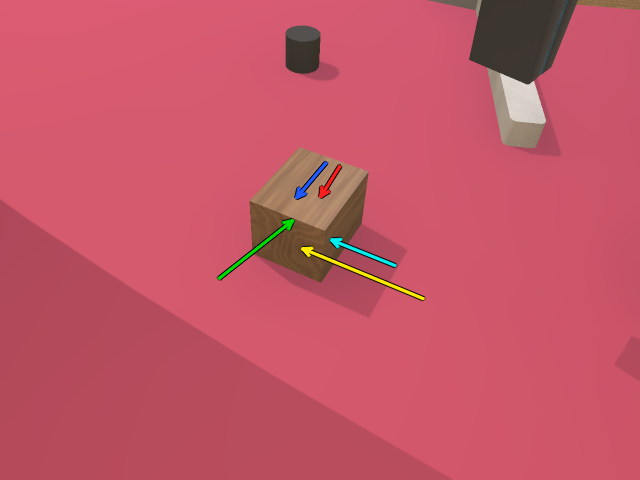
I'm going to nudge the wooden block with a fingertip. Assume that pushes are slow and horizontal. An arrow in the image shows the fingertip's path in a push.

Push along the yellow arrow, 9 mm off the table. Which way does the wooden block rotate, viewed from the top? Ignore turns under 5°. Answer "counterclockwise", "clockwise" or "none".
clockwise
